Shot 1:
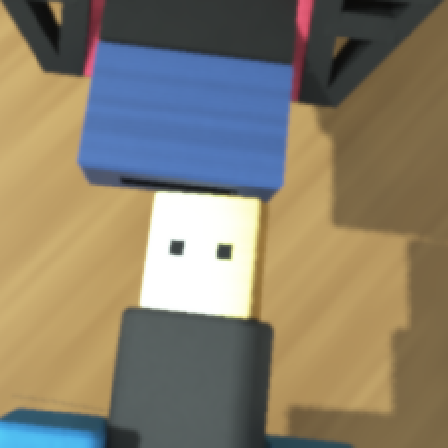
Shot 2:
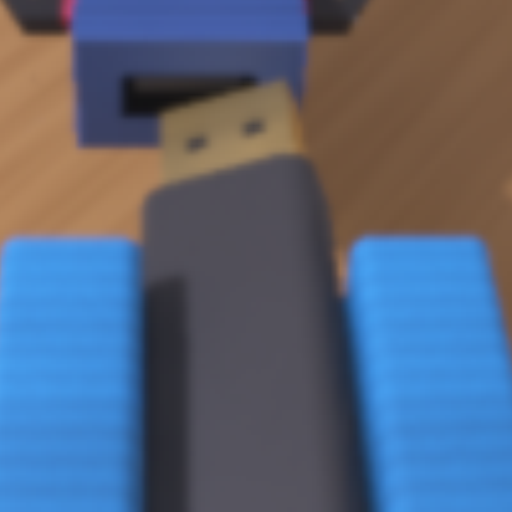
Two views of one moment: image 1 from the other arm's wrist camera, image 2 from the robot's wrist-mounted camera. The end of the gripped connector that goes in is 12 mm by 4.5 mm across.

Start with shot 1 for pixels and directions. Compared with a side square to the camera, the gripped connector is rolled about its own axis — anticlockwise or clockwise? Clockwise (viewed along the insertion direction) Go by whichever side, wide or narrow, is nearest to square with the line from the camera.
Anticlockwise
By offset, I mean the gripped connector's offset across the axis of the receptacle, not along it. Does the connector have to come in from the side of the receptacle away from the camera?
Yes
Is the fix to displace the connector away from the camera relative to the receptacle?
No
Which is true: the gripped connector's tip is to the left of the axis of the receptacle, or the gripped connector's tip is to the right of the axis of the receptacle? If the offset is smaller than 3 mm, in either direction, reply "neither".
Right
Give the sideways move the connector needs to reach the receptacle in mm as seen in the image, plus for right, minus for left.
-3.8 mm
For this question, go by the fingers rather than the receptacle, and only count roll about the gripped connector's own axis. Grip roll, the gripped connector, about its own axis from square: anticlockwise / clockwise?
Anticlockwise
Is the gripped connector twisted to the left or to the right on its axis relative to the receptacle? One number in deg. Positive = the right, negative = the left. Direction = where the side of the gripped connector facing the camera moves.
-20
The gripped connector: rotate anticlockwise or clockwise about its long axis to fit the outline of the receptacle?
Clockwise
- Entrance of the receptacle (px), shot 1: [178, 186]
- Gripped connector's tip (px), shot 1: [212, 197]
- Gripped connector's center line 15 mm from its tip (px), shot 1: [196, 345]
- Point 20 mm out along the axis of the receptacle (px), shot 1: [153, 390]
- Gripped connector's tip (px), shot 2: [230, 112]
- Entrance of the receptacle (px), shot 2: [188, 97]
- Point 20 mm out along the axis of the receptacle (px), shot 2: [193, 256]
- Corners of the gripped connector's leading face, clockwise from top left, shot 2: [160, 112], [285, 77], [299, 113], [176, 147]
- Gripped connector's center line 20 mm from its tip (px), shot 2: [240, 272]
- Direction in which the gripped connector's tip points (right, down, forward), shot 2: [0.00, -0.69, 0.72]
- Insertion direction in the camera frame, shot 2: [0.00, -0.69, 0.72]
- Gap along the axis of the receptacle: 0.5 mm
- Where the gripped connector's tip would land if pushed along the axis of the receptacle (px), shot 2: [229, 109]
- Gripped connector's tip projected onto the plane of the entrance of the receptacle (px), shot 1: [213, 192]
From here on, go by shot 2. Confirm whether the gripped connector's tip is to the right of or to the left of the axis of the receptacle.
Right
